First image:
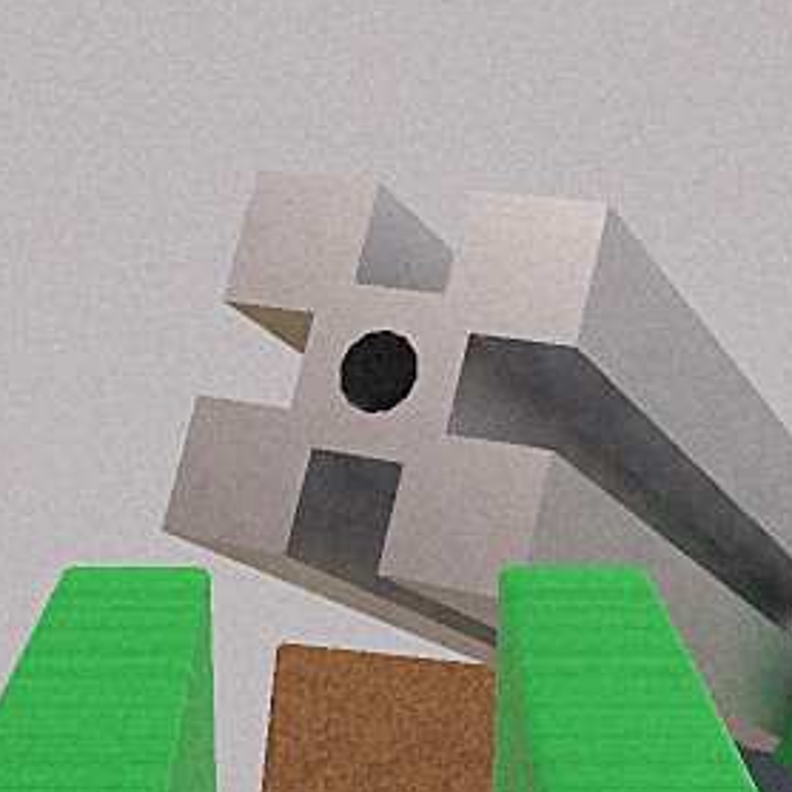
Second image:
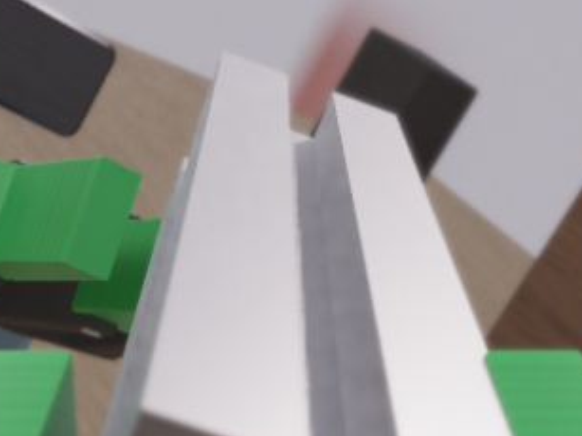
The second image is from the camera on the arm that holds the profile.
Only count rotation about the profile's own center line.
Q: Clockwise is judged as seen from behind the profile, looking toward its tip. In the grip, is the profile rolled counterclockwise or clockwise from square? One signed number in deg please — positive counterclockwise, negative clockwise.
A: -21
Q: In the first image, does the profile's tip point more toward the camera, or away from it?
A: toward
